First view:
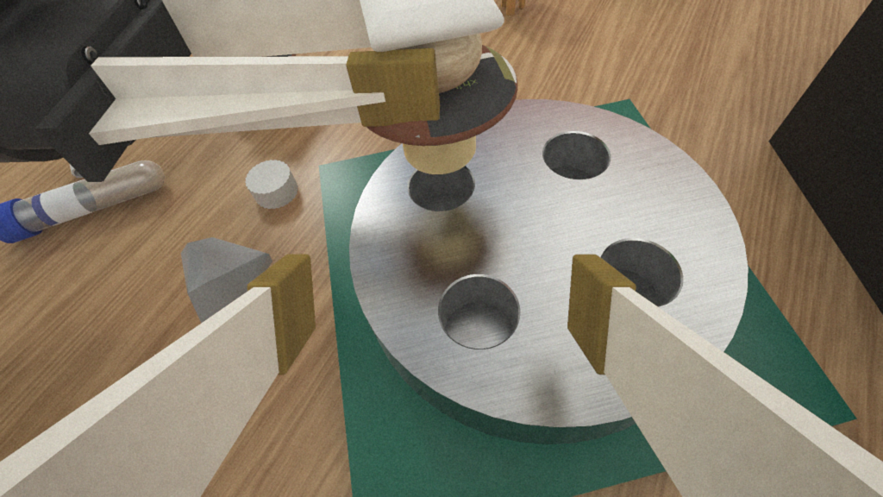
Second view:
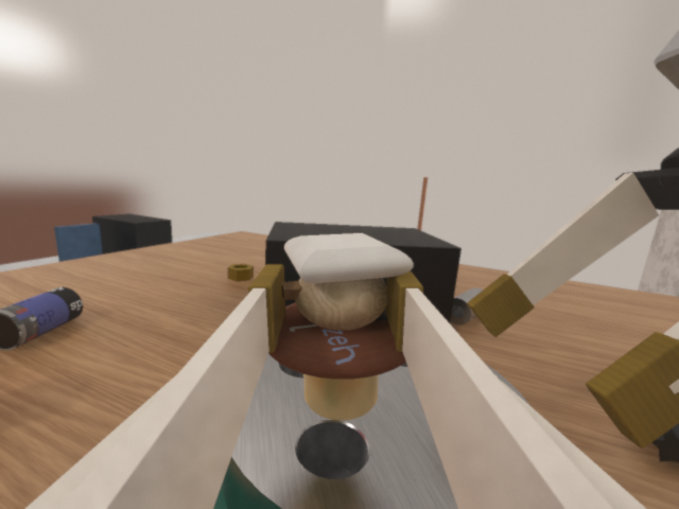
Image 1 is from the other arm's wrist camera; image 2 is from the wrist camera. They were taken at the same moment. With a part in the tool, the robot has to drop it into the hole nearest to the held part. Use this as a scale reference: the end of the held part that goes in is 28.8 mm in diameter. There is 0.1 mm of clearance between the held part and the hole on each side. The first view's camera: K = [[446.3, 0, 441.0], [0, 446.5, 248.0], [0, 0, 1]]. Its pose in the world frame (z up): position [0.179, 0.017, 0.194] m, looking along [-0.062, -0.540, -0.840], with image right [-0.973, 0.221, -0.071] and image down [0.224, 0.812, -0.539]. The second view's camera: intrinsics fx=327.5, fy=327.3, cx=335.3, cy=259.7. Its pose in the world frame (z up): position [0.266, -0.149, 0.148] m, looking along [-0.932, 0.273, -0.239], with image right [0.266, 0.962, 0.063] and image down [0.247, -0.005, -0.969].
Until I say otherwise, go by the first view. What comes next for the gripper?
Swing the part's top 4 degrees nearer to the camera, pivoting on its tip. Move the part 1.1 mm to the left and 2.1 mm further from the camera. Then push it straight in.
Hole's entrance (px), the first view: (441, 184)
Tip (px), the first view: (440, 150)
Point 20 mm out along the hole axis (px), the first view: (437, 151)
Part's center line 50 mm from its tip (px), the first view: (427, 26)
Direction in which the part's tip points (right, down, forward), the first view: [0.07, 0.59, 0.80]
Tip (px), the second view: (340, 395)
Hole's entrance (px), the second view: (332, 446)
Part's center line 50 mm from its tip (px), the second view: (341, 273)
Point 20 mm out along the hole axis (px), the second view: (335, 403)
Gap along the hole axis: 22.9 mm
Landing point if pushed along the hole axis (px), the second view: (337, 443)
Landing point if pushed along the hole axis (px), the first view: (443, 187)

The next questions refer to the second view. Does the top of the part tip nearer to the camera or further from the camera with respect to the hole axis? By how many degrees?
Nearer, 1 degree
